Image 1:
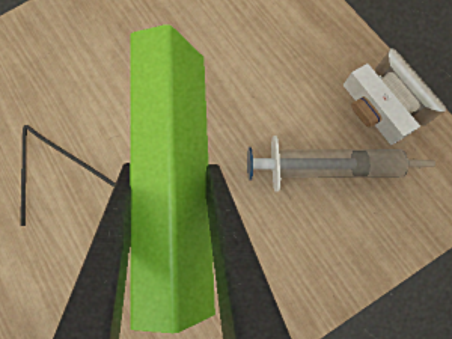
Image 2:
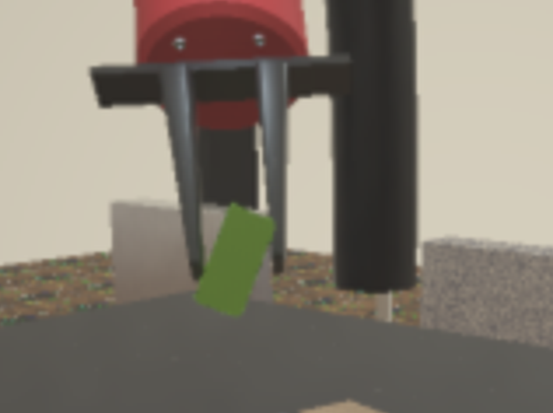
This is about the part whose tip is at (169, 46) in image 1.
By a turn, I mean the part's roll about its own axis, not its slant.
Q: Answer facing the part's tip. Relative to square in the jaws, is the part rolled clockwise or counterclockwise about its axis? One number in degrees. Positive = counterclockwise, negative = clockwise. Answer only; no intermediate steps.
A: -26
